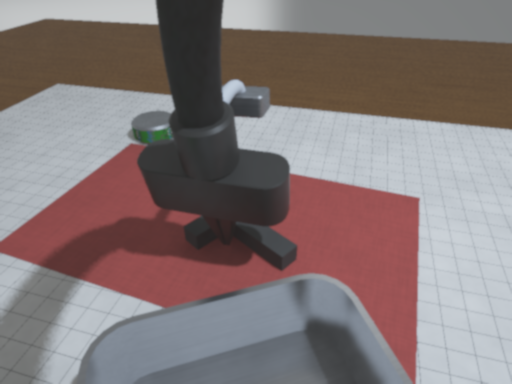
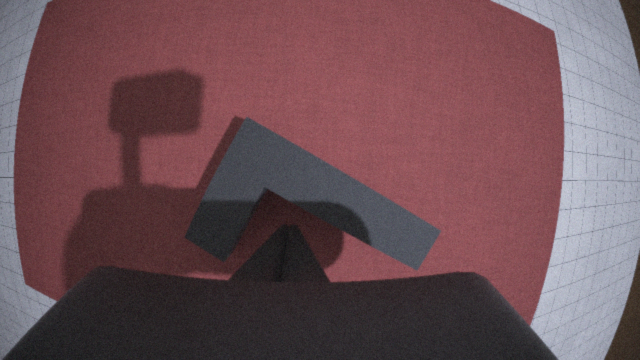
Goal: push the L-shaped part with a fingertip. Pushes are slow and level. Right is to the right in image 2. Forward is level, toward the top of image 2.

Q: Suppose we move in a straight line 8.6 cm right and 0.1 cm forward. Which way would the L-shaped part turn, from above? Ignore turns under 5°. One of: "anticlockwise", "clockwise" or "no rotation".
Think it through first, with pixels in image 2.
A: The push goes from (289, 237) to (432, 231).
In image 2, it goes mostly right.
The center of mass is at (304, 200).
The push's line passes below the center of mass.
Pushing right, below the center of mass, turns it counterclockwise.
Answer: anticlockwise

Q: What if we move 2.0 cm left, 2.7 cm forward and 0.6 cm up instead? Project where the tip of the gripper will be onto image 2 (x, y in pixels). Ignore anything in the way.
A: (251, 190)
